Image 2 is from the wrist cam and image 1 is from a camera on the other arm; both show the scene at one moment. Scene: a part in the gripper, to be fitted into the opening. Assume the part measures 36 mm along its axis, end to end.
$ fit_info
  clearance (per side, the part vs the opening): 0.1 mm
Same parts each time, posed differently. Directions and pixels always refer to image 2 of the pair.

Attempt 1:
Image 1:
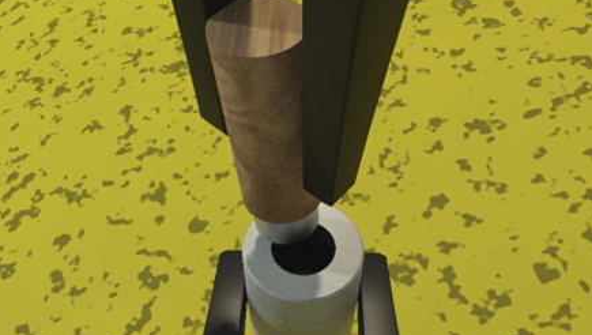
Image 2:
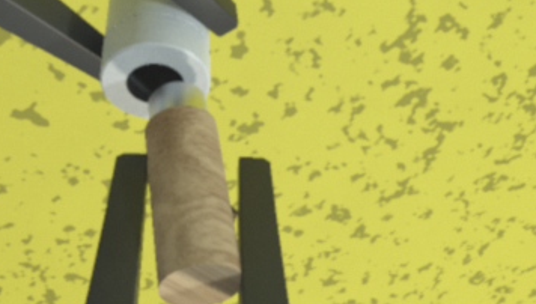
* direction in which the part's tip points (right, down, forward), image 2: [-0.14, -0.74, 0.66]
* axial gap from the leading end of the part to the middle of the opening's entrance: 3.5 mm

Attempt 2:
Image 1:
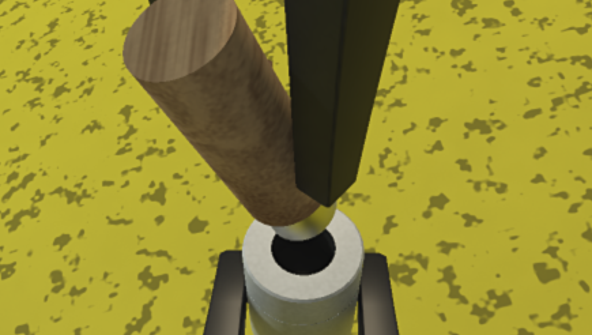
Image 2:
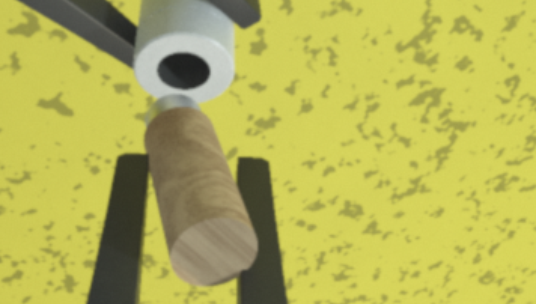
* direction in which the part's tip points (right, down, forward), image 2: [-0.22, -0.51, 0.83]
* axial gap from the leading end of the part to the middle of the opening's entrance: 13.6 mm

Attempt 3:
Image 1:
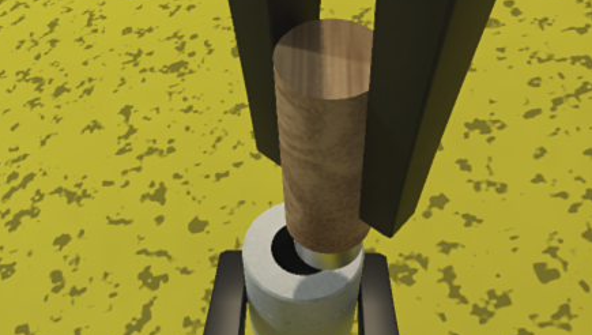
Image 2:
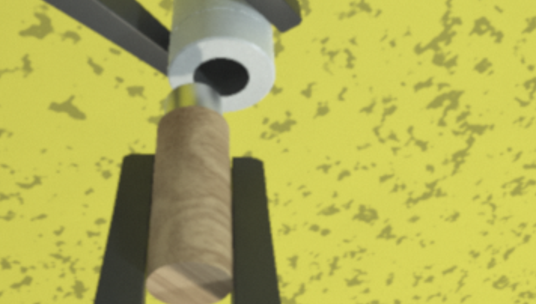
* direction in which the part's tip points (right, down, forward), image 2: [-0.02, -0.72, 0.69]
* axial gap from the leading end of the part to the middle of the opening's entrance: 6.5 mm

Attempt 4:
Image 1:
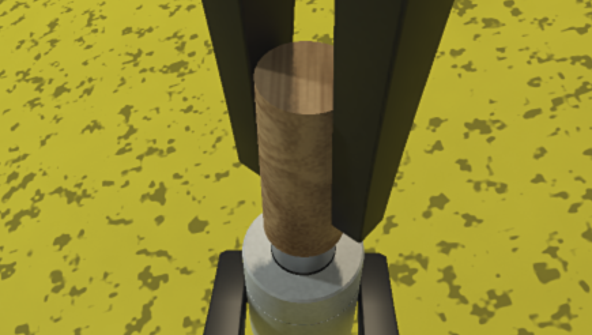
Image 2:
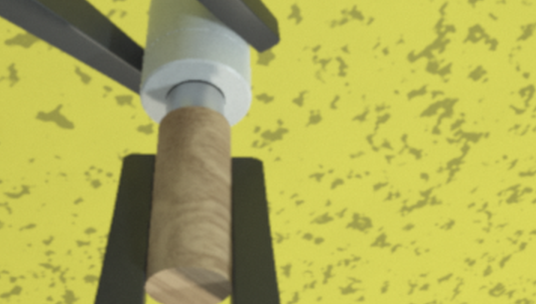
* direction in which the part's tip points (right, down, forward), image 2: [-0.01, -0.74, 0.67]
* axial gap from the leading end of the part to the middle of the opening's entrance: 0.1 mm

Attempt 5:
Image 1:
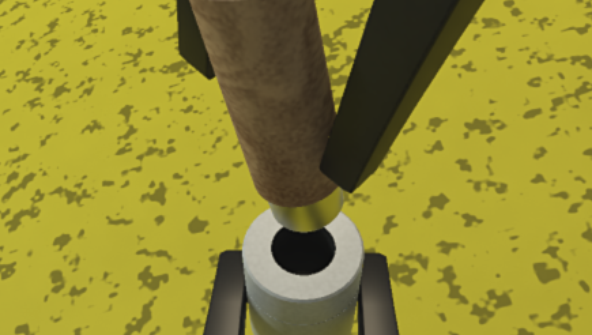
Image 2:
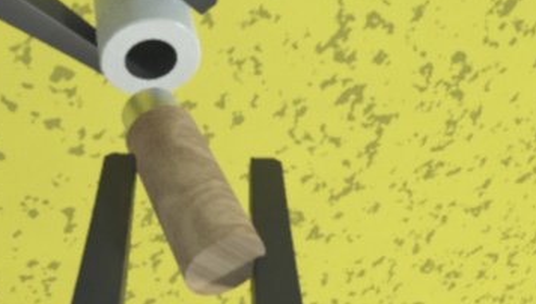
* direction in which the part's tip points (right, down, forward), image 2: [-0.38, -0.61, 0.69]
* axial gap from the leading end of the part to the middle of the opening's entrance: 15.6 mm
